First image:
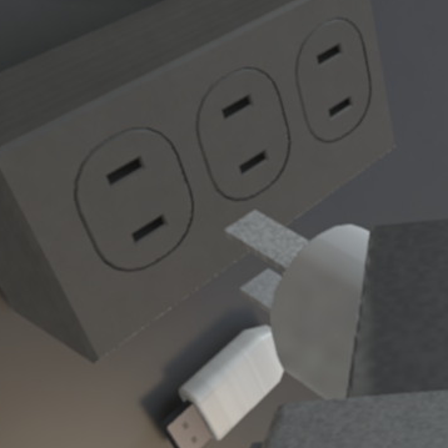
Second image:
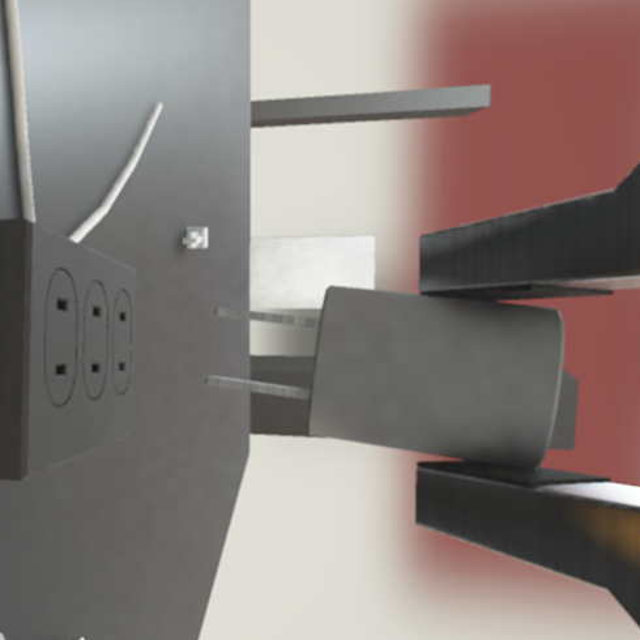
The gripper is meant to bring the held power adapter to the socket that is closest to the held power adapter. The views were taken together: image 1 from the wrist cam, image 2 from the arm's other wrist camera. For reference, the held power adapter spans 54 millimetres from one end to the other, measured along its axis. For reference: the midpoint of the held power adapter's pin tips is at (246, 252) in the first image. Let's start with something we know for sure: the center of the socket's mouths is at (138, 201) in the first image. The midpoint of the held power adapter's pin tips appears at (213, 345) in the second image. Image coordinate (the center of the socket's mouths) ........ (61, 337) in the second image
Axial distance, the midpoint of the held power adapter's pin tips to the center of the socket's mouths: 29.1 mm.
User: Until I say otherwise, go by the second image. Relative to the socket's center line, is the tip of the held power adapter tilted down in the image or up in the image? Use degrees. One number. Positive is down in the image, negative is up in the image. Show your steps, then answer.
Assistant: Tip at (213, 345)
50 mm back along its center line: (516, 385)
If it were straight, that would be at (516, 351)
The difference has a component of 34.0 px down in the image
At about 6.04 px/mm, that's 34.0 / 6.04 = 5.6 mm
Its back end leans asin(5.6 / 50) = 6° that way, so its tip points up in the image
Answer: -6
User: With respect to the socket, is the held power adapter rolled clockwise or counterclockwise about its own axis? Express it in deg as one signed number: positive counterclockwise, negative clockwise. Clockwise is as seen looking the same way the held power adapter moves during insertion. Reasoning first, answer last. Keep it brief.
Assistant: Across its tip, its midline runs from (208, 384) to (218, 307)
Matched to the socket, that would run from (208, 384) to (218, 307)
So it's rolled about 0°
Answer: 0
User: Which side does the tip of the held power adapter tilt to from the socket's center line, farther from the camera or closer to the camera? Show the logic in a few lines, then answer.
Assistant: If it were straight, the held power adapter would be seen about 83° from end-on
It's seen about 81° from end-on
Its back end leans 83 - 81 = 2° closer to the camera, so its tip points farther from the camera
Answer: Farther
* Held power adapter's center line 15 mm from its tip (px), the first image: (309, 291)
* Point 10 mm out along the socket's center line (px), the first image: (171, 216)
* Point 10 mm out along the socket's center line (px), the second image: (112, 338)
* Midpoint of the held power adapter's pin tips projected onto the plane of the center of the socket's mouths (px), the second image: (62, 343)
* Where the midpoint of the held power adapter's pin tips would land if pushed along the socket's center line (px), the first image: (141, 205)
